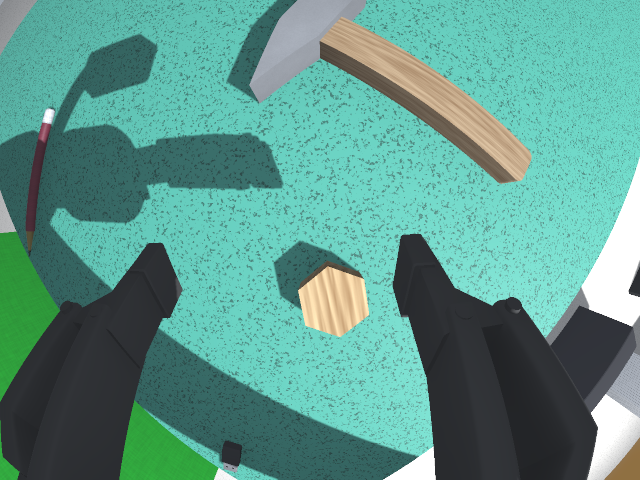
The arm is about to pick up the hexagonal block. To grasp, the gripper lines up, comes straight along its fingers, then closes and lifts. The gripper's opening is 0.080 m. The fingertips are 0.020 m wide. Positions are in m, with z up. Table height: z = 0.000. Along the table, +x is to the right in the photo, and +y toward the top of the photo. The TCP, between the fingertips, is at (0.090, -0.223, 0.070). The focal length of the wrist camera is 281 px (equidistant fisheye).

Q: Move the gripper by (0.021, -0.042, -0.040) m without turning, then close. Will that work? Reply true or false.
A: false

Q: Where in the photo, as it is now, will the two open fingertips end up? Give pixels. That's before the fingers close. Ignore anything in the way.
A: (257, 334) and (411, 328)
